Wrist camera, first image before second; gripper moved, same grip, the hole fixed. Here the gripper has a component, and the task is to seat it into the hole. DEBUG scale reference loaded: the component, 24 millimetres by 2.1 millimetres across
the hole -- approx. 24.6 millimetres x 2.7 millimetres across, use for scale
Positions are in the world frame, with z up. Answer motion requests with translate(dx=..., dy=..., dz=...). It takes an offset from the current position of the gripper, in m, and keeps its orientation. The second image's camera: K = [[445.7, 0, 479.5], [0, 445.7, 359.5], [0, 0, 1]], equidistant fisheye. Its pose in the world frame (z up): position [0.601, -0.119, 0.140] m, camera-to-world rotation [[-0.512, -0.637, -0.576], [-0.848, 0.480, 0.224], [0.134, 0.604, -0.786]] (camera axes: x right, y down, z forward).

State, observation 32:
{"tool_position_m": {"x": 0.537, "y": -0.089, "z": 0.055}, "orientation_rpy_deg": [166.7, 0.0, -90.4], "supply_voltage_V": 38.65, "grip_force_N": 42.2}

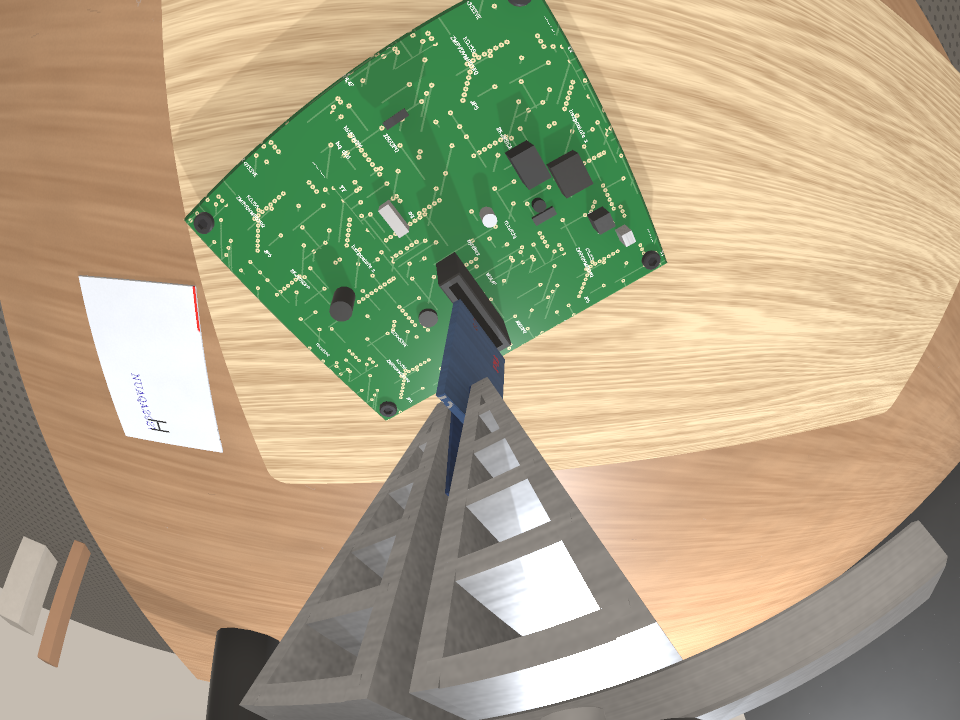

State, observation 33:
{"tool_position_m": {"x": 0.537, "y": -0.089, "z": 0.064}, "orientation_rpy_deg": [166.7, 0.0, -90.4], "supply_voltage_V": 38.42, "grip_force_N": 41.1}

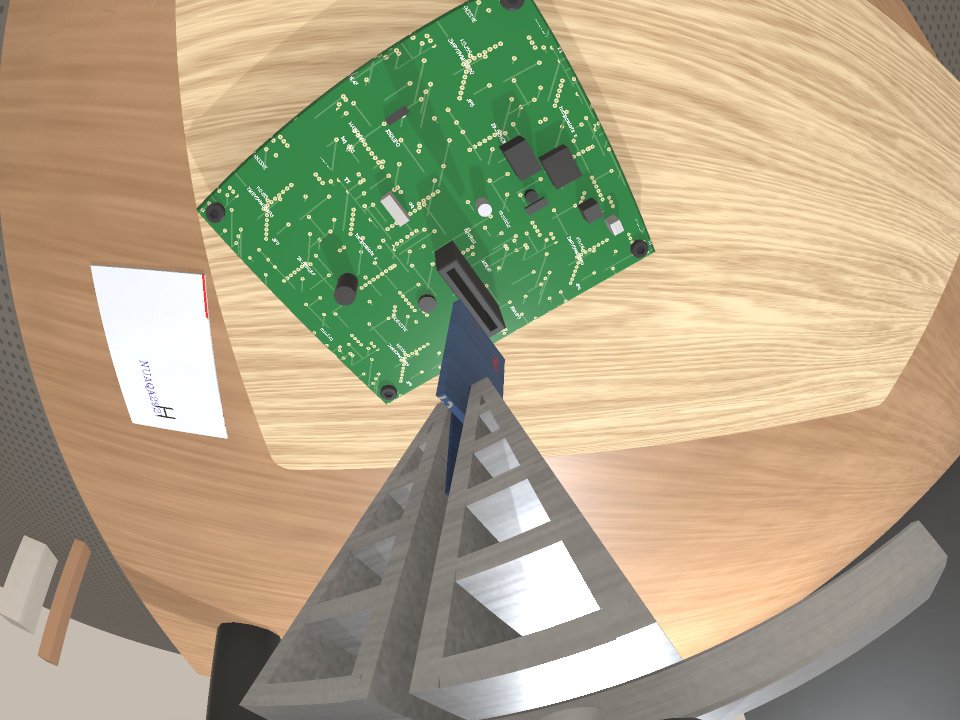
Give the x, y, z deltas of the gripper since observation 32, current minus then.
{"x": 0.000, "y": 0.000, "z": 0.009}
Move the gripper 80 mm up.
translate(dx=0.000, dy=0.000, dz=0.080)
